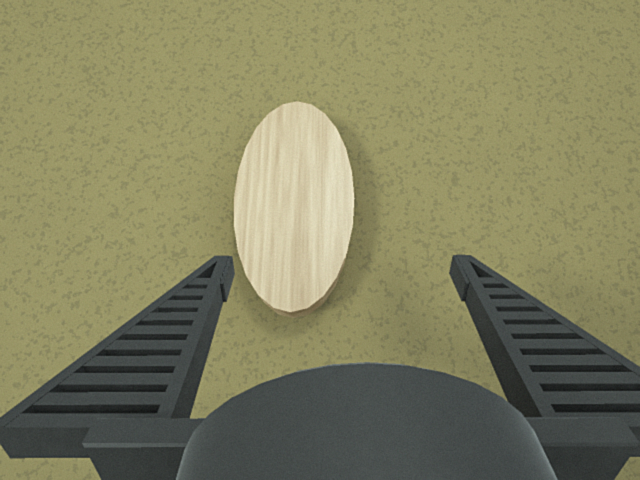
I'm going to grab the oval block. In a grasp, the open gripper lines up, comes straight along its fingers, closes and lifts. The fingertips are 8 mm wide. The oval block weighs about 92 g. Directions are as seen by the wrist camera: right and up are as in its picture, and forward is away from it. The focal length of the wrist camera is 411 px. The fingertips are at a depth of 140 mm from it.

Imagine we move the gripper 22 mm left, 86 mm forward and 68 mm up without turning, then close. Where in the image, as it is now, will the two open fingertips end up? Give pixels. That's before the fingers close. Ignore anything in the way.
(227, 132) and (361, 131)

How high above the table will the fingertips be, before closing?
35 mm

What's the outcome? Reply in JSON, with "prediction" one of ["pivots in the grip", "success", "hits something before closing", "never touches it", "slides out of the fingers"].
{"prediction": "never touches it"}

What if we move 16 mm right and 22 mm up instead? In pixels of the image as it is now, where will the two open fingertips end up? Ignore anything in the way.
(280, 200) and (497, 199)

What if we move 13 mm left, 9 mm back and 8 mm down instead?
(185, 290) and (417, 290)

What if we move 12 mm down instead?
(233, 300) and (450, 299)

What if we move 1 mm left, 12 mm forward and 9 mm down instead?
(238, 288) and (437, 287)
